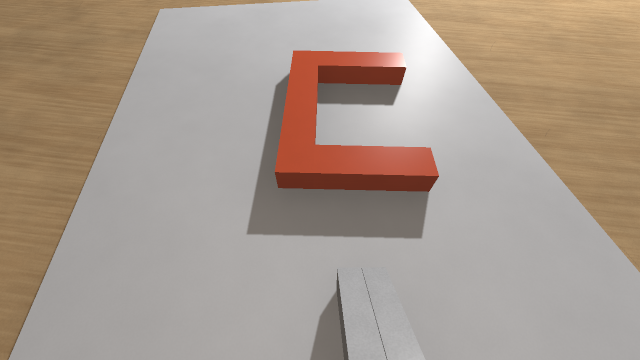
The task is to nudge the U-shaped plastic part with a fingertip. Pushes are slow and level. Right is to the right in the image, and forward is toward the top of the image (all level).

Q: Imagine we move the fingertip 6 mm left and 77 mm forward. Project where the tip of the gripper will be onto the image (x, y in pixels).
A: (340, 156)

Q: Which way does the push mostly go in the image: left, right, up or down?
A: up

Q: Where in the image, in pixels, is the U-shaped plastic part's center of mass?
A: (334, 109)

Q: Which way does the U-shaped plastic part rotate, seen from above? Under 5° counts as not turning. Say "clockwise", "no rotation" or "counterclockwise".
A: no rotation

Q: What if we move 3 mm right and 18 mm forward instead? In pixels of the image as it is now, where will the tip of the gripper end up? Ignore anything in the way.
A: (363, 242)
